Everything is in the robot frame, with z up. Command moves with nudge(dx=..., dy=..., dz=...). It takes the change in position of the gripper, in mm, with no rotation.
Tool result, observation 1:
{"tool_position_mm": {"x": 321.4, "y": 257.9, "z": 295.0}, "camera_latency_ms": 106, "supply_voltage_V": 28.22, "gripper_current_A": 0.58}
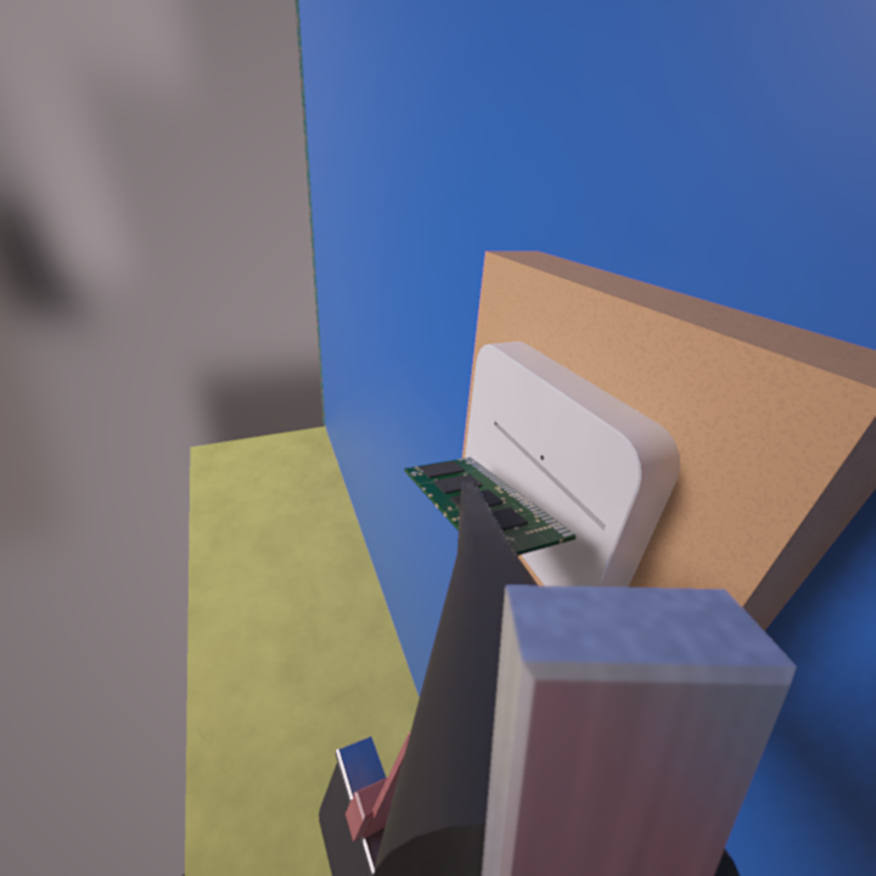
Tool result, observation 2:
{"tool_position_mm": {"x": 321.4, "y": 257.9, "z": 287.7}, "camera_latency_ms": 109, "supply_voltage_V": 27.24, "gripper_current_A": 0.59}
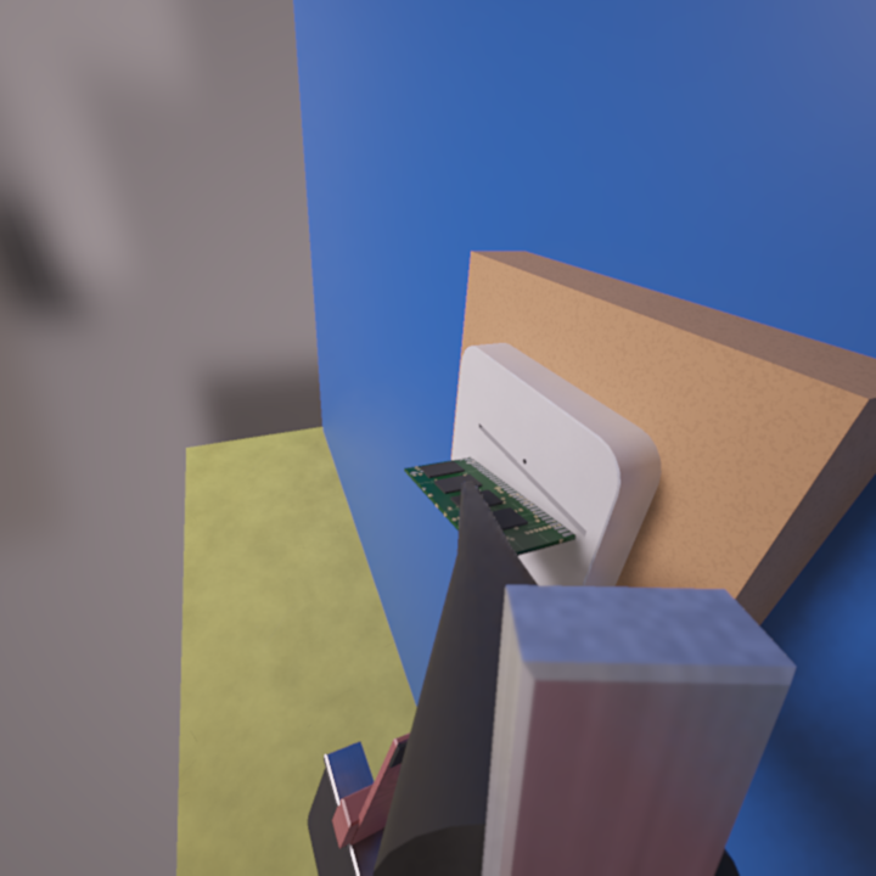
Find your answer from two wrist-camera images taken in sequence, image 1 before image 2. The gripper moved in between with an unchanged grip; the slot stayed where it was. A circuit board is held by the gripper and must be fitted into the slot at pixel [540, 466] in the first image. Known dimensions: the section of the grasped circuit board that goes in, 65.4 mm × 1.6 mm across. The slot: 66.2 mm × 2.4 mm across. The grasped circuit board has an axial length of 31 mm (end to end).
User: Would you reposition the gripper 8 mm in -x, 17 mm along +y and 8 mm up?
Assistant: nudge(dx=-8.0, dy=17.0, dz=8.0)
